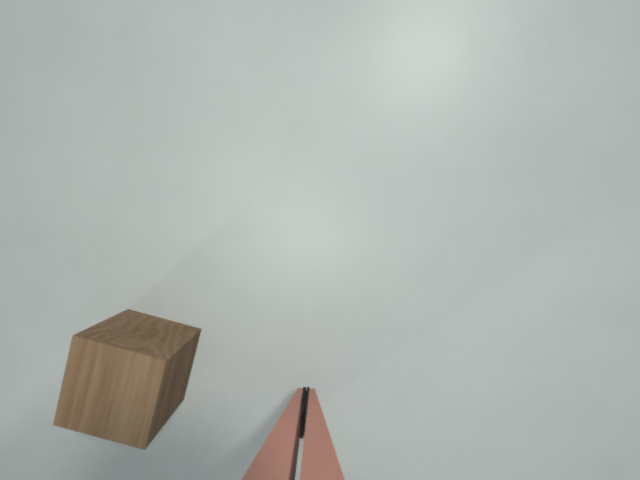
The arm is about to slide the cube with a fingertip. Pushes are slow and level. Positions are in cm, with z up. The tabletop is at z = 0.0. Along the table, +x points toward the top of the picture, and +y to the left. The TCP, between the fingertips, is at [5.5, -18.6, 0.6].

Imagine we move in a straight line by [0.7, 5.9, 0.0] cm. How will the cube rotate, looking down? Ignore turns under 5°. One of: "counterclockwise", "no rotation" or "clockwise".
clockwise
